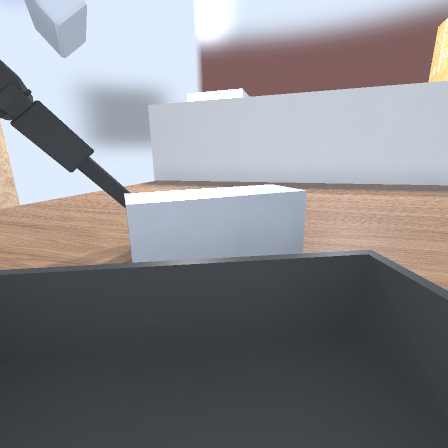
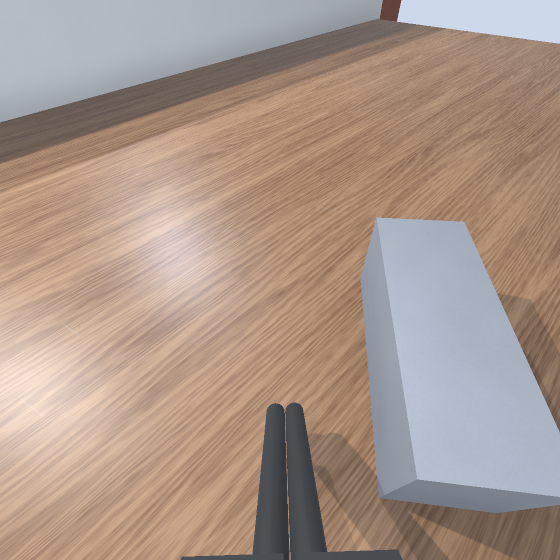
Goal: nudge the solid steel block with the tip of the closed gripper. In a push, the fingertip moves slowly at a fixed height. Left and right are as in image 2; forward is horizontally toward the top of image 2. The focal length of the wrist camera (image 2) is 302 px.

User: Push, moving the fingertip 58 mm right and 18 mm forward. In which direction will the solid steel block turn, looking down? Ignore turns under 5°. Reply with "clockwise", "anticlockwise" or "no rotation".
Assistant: anticlockwise

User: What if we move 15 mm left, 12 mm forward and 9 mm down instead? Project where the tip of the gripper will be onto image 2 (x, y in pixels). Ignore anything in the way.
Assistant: (252, 393)

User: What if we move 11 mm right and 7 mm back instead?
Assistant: (312, 434)

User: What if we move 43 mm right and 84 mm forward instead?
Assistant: (356, 266)
